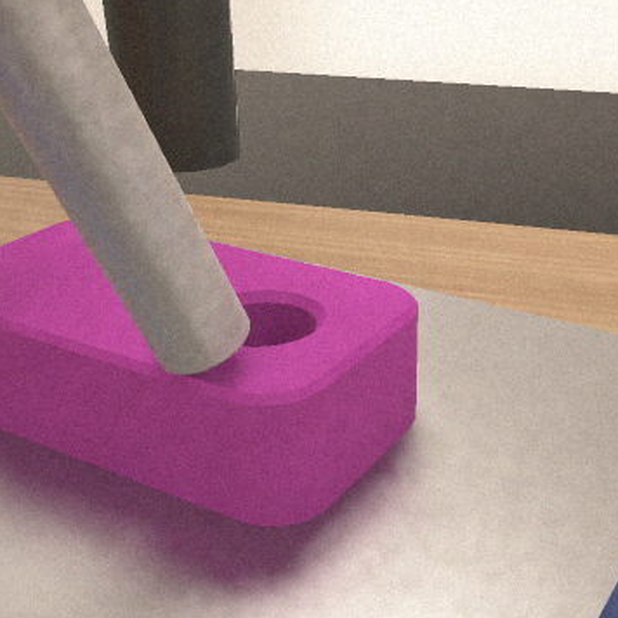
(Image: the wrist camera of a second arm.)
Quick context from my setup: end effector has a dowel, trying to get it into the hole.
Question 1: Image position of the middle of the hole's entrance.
(261, 316)

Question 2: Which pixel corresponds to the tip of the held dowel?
(207, 345)

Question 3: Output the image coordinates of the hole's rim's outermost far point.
(257, 294)

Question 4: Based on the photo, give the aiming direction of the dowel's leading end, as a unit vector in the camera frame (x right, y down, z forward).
[0.31, 0.71, 0.64]

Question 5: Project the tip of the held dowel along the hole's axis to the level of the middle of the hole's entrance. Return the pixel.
(208, 359)

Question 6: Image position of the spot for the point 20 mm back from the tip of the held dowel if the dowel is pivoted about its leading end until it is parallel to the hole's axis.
(191, 208)

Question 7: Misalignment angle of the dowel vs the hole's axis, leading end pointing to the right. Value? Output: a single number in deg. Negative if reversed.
19

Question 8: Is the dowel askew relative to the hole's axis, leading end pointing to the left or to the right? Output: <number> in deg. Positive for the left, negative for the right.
-19

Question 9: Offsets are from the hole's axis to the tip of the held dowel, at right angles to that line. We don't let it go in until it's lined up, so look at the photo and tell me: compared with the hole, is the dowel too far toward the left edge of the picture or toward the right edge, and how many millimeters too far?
Toward the left edge, 8.2 mm

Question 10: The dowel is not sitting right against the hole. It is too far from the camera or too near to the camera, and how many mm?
Too near to the camera, by 12.7 mm.

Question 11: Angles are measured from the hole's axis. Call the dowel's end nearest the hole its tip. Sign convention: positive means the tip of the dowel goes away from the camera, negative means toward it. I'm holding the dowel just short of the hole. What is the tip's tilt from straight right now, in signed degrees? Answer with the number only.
7

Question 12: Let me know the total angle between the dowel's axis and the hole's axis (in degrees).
21
